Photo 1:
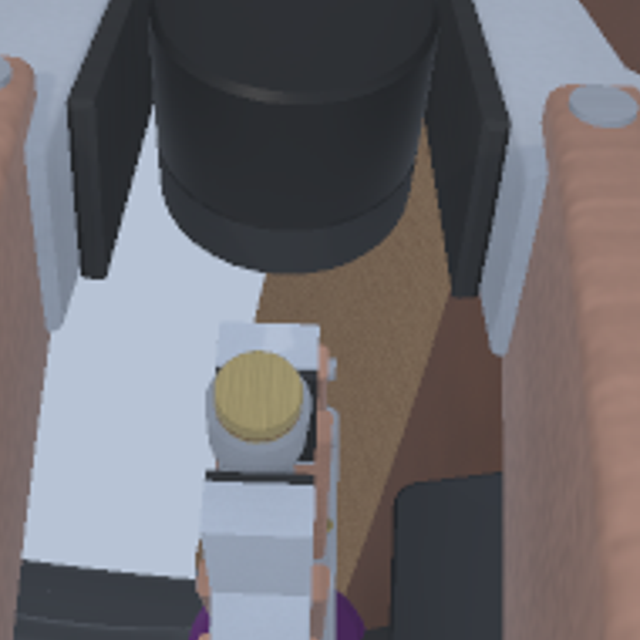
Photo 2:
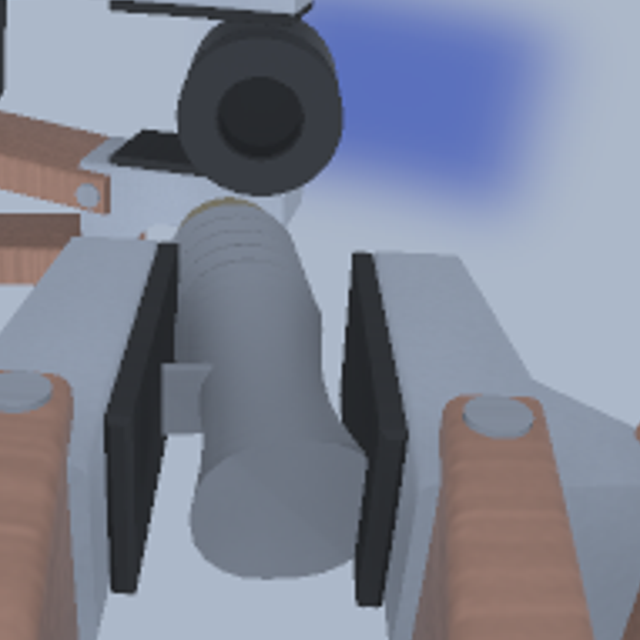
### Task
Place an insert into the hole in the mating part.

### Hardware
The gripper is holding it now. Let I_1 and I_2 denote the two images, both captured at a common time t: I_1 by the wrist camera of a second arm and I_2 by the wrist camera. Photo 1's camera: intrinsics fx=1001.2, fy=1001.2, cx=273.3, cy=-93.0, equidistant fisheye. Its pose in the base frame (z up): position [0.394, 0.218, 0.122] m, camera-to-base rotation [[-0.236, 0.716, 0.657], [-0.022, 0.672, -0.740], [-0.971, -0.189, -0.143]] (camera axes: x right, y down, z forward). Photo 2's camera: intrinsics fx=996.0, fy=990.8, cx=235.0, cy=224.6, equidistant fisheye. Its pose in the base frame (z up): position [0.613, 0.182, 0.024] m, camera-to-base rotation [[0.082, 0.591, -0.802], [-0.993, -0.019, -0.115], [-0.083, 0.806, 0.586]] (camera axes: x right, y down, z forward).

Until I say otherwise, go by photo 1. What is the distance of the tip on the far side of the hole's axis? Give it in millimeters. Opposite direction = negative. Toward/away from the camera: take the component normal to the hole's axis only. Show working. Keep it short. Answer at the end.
Photo 1: tip at (258, 389), hole at (285, 173)
Photo 2: tip at (226, 243), hole at (259, 119)
Let g be the gap along the axis, d the offset away from photo 1's camera, and s the offset to the right in photo 1
s ≈ -2.1 mm
In photo 1 it looks 29.9 mm out along the axis: 0.66 g - 0.75 d - 0.01 s = 29.9
In photo 2 it looks -2.6 mm across the axis (right is positive): 1.0 d - 0.03 s = -2.6
Solving: g = 42.2 mm, d = -2.7 mm
Answer: -2.7
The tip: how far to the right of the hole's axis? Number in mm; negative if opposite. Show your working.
Tip at (258, 389), hole at (285, 173)
Gap along the axis ≈ 42.4 mm
Pushed straight in, it lands at (264, 192)
Its miss has a component of 19.9 px left
Scale that way ≈ 9.71 px/mm
Offset = 19.9 / 9.71 = 2.0 mm
Answer: -2.0
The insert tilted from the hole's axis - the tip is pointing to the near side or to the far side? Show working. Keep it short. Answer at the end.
Tip at (258, 389)
30 mm back along its center line: (256, 450)
If it were straight, that would be at (255, 476)
The difference has a component of 25.2 px to the far side
At about 5.48 px/mm, that's 25.2 / 5.48 = 4.6 mm
Its back end leans asin(4.6 / 30) = 9° that way, so its tip points to the near side
Answer: Near side
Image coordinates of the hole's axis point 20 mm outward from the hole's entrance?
(279, 282)
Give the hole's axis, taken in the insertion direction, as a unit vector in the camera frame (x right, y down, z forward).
[0.03, -0.83, -0.56]
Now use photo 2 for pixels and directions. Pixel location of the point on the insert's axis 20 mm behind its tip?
(245, 328)
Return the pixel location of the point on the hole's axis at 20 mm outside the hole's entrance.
(255, 162)
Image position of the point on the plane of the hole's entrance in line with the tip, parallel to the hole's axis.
(241, 130)
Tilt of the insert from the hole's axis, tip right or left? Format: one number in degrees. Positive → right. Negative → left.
-9
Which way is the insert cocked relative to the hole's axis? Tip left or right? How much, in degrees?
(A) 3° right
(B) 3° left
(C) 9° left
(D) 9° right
C
